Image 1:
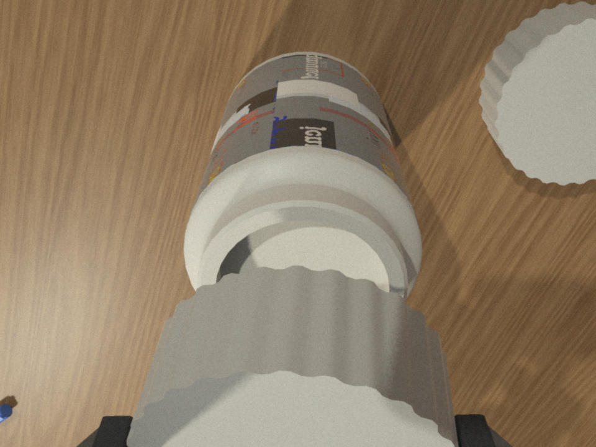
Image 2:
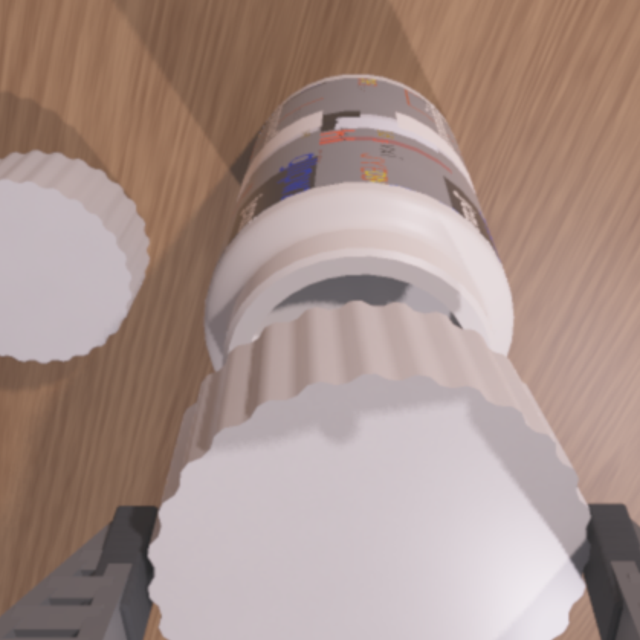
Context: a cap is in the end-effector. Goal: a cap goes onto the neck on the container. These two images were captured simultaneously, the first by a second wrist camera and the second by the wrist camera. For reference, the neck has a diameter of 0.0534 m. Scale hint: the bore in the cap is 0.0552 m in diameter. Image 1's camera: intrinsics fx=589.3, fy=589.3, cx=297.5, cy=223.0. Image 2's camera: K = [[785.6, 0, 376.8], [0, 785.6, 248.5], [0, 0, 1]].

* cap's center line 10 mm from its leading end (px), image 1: x=297, y=409
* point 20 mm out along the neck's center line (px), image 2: x=361, y=442
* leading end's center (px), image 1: x=301, y=368

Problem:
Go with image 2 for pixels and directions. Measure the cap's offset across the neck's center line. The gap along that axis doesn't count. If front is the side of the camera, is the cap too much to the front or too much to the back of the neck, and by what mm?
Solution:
Too much to the back, 0.7 mm.
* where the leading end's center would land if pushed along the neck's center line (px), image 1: x=302, y=292
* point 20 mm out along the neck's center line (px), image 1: x=301, y=350
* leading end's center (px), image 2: x=362, y=471

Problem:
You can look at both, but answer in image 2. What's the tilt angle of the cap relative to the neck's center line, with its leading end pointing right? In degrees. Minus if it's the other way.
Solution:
-4

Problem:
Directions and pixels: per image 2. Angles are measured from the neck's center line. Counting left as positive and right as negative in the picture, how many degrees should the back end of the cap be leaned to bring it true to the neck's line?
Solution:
4°
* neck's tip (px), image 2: x=360, y=373
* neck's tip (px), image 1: x=302, y=294

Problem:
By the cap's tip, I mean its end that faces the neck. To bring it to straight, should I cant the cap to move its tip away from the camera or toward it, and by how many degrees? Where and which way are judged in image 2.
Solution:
Tip toward the camera, 8°

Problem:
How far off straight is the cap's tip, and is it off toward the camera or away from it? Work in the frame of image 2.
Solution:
8°, away from the camera

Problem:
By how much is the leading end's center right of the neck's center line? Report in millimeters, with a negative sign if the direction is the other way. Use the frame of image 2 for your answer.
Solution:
0.0
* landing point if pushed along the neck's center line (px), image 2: x=360, y=376
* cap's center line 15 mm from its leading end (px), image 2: x=370, y=532

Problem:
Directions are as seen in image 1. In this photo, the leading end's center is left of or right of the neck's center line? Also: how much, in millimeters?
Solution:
0.0 mm
